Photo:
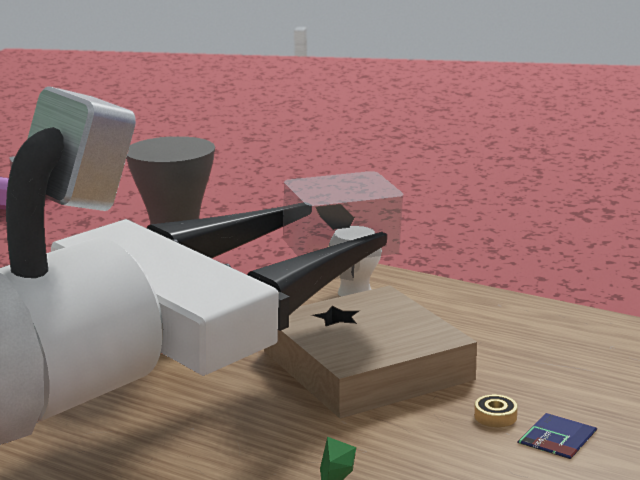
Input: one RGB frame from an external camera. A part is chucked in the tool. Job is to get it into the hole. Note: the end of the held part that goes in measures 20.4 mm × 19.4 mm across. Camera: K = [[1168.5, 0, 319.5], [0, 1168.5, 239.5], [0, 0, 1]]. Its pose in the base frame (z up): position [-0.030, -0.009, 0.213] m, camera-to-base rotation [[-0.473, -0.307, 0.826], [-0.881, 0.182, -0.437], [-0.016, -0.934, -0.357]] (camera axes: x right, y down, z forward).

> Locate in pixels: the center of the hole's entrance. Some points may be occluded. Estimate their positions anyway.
x=337, y=316
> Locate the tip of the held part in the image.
x=339, y=273
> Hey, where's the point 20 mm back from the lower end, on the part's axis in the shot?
x=341, y=235
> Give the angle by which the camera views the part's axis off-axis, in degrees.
65°
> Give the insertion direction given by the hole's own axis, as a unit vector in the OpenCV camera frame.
[0.02, 0.93, 0.36]
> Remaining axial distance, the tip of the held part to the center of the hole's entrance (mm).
23 mm
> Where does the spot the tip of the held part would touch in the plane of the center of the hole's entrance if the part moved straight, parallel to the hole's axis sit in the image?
x=339, y=316
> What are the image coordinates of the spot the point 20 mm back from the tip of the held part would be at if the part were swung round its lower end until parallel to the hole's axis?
x=338, y=235
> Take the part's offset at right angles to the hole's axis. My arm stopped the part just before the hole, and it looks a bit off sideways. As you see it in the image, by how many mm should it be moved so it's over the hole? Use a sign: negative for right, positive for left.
+1 mm
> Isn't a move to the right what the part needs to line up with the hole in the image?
No
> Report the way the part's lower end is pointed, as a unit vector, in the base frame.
[0.06, 0.03, -1.00]
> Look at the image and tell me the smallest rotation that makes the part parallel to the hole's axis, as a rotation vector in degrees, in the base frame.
[-1, 4, 0]
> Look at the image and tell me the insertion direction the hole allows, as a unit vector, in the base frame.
[0.00, 0.00, -1.00]
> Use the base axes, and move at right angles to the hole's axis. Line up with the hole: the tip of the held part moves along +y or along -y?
+y
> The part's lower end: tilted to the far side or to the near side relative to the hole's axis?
far side
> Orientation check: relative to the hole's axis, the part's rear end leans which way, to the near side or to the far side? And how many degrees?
near side, 2°
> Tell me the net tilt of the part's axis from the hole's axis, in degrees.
4°
